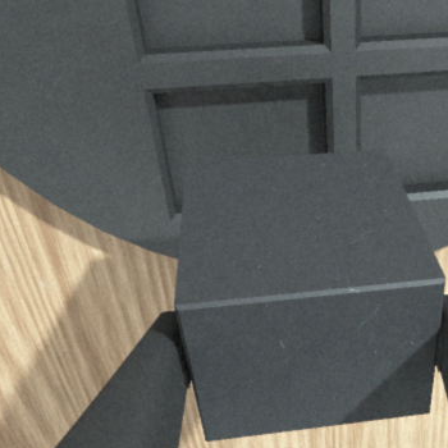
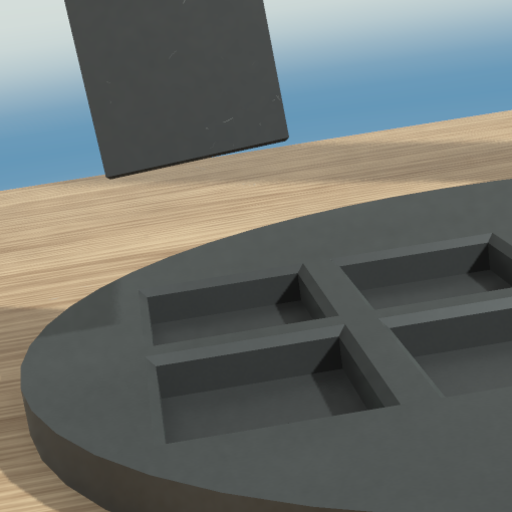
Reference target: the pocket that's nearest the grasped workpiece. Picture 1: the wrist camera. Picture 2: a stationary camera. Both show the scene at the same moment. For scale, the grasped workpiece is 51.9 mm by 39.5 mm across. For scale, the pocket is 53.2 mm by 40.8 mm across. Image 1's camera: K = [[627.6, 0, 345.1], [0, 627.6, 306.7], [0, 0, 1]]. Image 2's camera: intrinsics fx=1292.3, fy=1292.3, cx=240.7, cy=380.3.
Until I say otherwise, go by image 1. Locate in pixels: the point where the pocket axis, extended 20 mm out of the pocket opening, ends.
[249, 178]
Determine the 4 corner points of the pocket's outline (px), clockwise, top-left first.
[151, 95], [326, 84], [330, 203], [175, 216]
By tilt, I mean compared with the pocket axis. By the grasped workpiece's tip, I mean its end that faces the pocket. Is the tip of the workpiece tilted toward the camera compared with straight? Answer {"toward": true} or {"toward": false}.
{"toward": true}
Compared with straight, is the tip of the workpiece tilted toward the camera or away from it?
The tip is tilted 3° toward the camera.
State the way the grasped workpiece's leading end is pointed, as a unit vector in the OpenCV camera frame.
[-0.16, -0.63, 0.76]
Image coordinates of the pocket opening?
[247, 153]
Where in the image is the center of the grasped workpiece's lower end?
[291, 220]
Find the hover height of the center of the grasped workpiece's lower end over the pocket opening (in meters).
0.0404
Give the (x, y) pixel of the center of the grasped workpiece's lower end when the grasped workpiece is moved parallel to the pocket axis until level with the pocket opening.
[280, 163]
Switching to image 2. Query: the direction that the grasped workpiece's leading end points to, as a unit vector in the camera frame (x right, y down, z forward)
[0.20, 0.93, 0.30]
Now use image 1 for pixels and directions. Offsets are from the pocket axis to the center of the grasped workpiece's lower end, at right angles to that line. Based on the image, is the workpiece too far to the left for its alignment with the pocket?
No
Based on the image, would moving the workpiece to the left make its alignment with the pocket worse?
No
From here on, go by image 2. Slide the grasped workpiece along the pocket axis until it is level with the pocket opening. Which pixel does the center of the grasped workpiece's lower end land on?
[216, 314]
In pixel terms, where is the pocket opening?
[230, 301]
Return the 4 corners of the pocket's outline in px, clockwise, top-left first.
[145, 290], [296, 265], [329, 314], [152, 343]
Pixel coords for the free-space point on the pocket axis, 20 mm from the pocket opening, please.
[218, 222]
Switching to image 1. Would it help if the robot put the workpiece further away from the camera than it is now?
No
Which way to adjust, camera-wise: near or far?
Near.
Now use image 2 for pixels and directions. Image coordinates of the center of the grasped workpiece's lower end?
[191, 146]
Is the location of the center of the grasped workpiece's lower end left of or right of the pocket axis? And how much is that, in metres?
0.0039 m left
